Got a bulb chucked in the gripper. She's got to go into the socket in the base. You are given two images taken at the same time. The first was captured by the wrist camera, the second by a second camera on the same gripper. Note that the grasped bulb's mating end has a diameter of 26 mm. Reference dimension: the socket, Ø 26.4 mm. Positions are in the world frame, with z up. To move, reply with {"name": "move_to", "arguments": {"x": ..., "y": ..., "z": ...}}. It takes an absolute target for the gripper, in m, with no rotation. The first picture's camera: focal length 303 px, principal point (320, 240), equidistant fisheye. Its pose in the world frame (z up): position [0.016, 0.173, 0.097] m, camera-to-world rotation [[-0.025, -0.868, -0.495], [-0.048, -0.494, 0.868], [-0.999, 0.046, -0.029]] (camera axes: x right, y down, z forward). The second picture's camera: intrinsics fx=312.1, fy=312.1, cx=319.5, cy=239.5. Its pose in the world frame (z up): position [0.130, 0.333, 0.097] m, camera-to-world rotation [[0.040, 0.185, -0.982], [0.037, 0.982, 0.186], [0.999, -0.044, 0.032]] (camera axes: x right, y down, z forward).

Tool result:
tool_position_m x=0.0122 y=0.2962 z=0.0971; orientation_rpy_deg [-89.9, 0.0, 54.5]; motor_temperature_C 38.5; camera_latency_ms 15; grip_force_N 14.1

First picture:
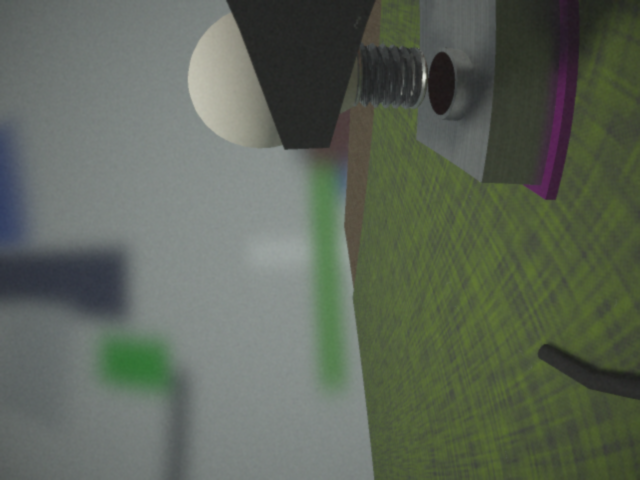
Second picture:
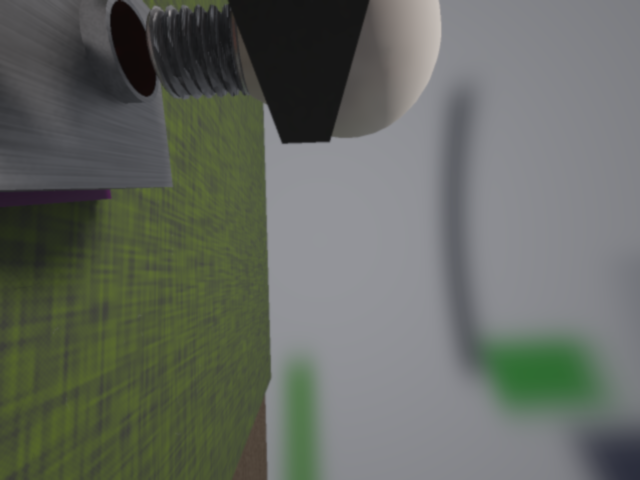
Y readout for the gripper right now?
0.2962

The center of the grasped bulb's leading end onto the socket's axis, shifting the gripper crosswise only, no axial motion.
{"name": "move_to", "arguments": {"x": 0.0113, "y": 0.2943, "z": 0.0971}}
